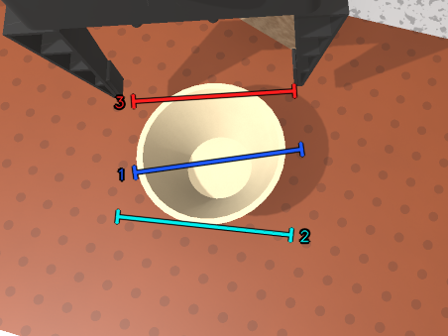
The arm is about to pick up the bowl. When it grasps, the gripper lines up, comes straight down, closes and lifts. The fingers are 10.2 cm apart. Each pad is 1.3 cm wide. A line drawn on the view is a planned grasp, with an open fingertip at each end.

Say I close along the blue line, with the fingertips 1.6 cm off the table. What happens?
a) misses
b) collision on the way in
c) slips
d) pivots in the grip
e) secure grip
e
